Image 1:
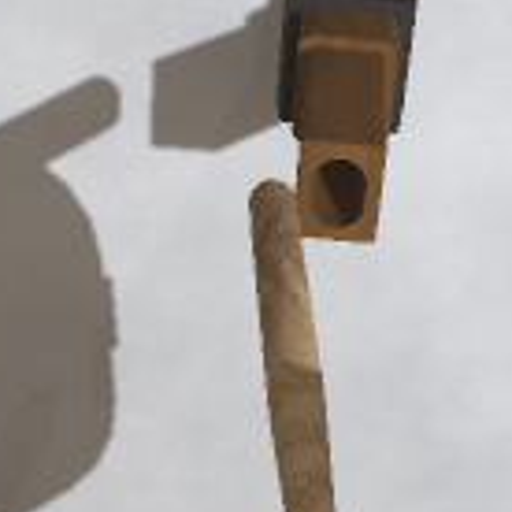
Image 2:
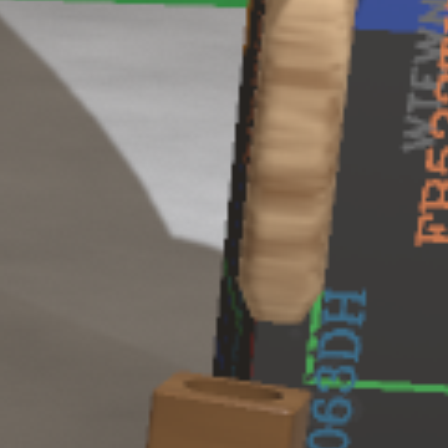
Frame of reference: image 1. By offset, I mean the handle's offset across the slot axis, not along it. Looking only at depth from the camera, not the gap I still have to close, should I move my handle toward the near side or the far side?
Toward the far side.
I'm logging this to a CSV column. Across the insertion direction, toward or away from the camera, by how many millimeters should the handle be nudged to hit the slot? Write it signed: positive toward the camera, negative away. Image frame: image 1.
-2
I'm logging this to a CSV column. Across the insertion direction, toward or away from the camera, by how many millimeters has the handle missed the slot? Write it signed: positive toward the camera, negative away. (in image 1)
2
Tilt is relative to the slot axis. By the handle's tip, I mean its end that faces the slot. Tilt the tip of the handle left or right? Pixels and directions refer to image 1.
Right
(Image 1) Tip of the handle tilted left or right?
Left
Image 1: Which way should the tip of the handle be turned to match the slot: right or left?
Right
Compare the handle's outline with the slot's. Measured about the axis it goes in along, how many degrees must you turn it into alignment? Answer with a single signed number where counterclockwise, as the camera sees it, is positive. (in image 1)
-6 degrees
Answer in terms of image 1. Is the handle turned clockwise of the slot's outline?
No.
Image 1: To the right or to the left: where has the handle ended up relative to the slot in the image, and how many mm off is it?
To the left, 10 mm
